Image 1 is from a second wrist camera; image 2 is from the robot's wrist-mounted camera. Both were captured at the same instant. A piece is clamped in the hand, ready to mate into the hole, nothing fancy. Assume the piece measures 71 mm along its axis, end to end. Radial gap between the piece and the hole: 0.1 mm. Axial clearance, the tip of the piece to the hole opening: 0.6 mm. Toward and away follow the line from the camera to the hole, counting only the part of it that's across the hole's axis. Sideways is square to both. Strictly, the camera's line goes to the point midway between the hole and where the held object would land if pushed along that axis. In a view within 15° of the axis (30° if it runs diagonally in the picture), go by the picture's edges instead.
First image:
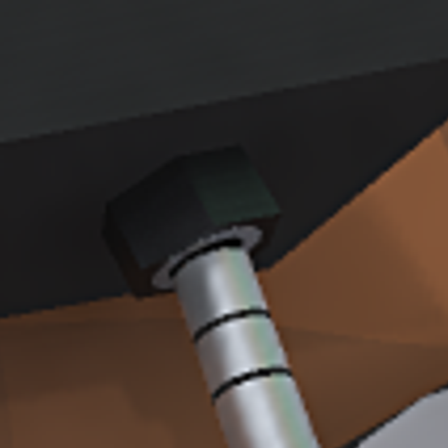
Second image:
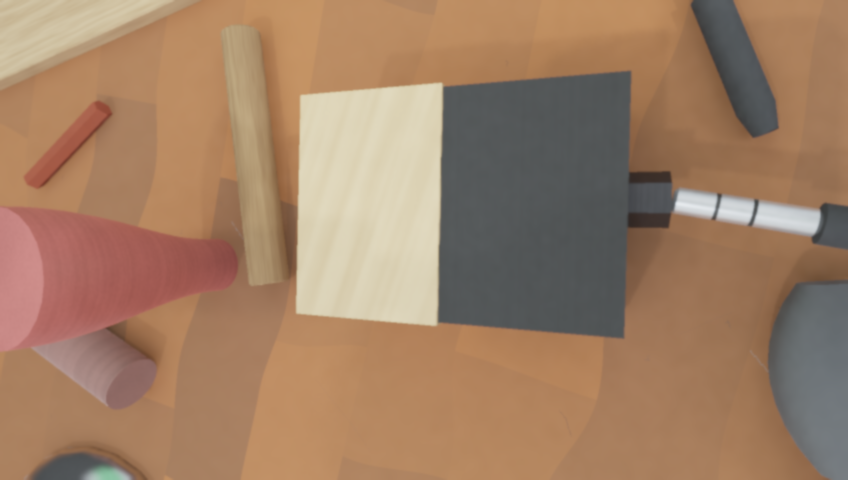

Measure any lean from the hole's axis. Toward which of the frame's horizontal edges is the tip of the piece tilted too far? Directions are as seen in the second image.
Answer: Toward the top edge
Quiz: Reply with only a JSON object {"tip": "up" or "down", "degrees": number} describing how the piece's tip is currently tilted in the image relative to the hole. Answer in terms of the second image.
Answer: {"tip": "up", "degrees": 10}
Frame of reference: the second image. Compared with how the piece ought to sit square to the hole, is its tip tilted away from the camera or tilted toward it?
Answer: Away from the camera
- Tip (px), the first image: (207,262)
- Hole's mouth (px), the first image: (205,258)
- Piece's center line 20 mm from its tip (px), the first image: (260,413)
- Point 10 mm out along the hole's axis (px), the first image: (246,331)
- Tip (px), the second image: (672,199)
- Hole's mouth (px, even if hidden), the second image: (669,199)
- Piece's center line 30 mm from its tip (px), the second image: (819,223)
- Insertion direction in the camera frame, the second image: [-0.93, -0.02, 0.35]
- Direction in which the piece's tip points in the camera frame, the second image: [-0.90, -0.20, 0.38]
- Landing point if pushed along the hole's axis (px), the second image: (669,199)
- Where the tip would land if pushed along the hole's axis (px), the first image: (205,258)
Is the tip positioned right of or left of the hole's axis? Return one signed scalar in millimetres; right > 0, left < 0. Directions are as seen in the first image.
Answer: 0.0
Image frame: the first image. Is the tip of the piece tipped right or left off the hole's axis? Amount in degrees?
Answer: Right, 6°
